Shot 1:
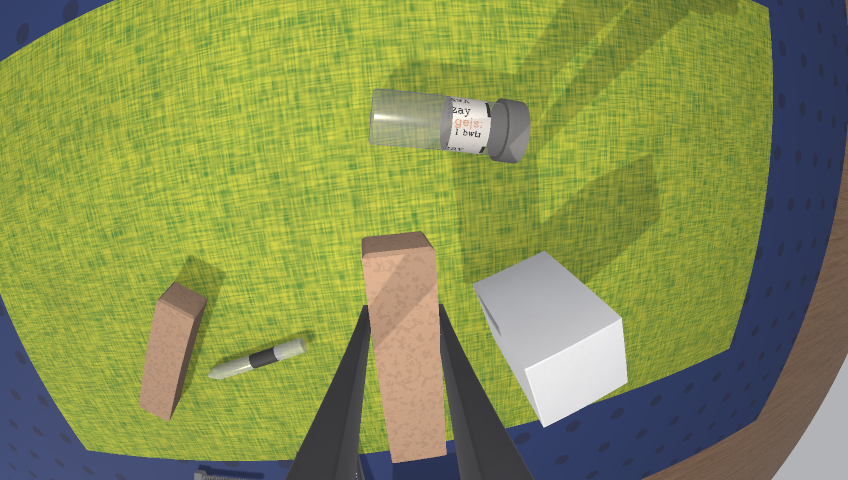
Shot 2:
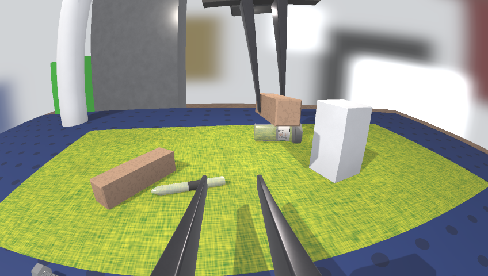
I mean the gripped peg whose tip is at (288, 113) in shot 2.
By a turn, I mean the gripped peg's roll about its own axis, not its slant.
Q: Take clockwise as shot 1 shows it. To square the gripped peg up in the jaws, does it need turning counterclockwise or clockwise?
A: clockwise
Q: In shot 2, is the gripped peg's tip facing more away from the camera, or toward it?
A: toward
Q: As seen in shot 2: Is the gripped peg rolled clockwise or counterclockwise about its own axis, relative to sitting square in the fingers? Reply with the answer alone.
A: clockwise
